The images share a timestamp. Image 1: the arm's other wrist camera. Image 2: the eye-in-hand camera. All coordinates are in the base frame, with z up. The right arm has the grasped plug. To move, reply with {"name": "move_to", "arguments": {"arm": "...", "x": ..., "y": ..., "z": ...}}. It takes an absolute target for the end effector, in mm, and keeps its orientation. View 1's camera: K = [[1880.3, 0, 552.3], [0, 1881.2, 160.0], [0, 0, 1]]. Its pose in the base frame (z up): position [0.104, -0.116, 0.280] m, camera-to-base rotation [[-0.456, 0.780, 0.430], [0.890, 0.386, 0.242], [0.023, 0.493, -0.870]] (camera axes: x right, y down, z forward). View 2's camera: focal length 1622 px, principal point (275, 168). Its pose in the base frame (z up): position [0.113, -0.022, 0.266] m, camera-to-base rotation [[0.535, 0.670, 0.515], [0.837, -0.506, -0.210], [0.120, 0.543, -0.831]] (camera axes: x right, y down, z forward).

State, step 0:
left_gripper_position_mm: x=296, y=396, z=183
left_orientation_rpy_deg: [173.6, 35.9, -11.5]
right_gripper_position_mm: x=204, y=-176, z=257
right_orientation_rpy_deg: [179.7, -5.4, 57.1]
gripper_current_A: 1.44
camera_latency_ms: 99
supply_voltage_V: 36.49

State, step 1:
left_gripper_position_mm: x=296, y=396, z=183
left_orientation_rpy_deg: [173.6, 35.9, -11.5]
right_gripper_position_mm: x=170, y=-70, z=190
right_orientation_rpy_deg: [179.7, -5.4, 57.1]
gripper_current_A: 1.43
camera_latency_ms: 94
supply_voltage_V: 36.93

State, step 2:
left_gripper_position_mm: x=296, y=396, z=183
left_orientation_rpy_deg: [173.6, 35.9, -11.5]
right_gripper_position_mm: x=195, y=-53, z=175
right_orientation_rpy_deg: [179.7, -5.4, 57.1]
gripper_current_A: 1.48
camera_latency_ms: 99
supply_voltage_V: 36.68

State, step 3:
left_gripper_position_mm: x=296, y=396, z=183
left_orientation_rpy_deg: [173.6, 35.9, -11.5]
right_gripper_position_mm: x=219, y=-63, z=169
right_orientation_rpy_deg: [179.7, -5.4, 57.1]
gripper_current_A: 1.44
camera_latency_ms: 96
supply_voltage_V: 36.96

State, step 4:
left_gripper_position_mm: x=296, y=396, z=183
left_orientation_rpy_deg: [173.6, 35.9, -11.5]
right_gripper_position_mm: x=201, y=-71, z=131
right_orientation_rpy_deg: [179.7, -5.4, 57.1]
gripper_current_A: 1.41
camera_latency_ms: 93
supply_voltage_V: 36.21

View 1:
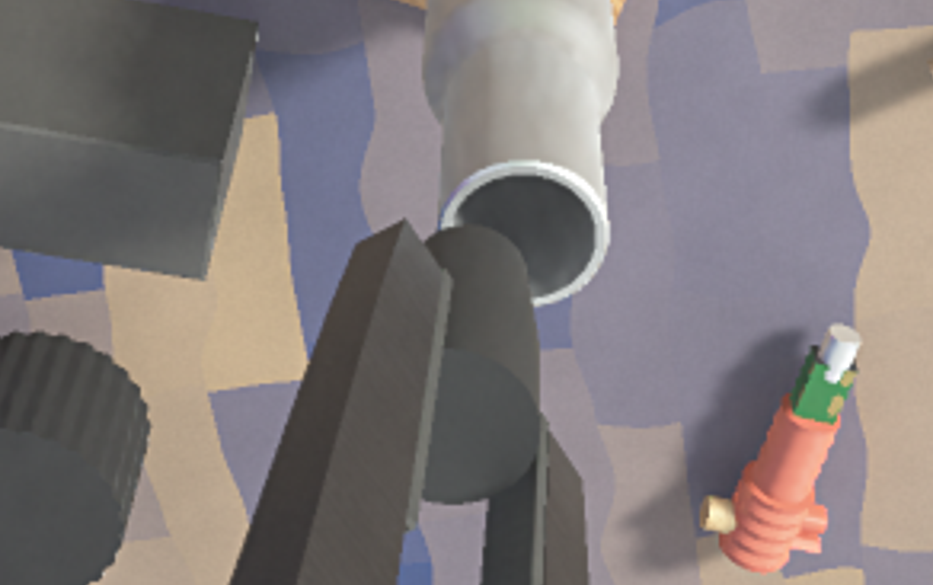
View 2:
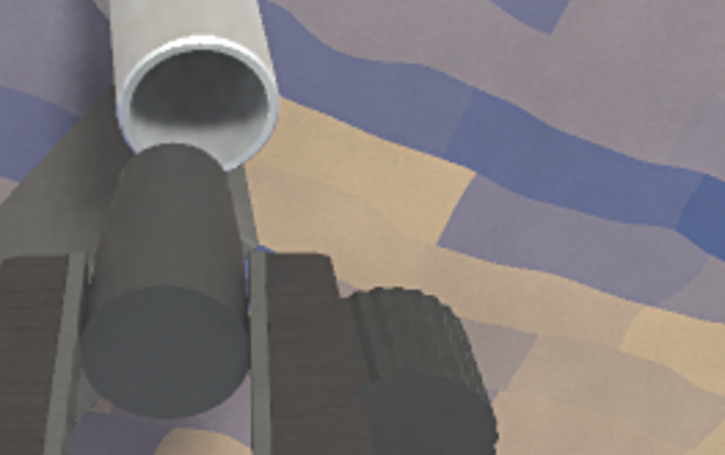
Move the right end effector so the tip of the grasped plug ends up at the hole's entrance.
{"name": "move_to", "arguments": {"arm": "right", "x": 199, "y": -65, "z": 122}}

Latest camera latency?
93 ms
